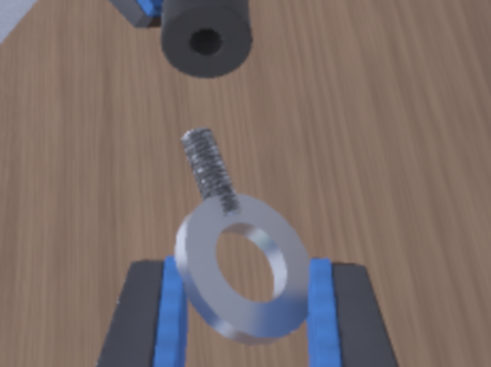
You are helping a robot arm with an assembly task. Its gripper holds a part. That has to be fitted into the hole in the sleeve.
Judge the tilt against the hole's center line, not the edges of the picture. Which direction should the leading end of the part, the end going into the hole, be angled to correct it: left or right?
right
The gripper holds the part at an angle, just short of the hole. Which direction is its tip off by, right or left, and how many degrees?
Left, 18 degrees
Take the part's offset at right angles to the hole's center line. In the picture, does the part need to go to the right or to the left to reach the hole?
It needs to go to the right.
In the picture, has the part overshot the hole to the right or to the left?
It has overshot to the left.
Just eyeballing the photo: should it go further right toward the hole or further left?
It should go further right.
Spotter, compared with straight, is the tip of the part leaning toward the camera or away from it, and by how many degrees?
Toward the camera, 26°
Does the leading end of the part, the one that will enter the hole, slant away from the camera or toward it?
toward
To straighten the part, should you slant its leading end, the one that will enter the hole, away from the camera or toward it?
away
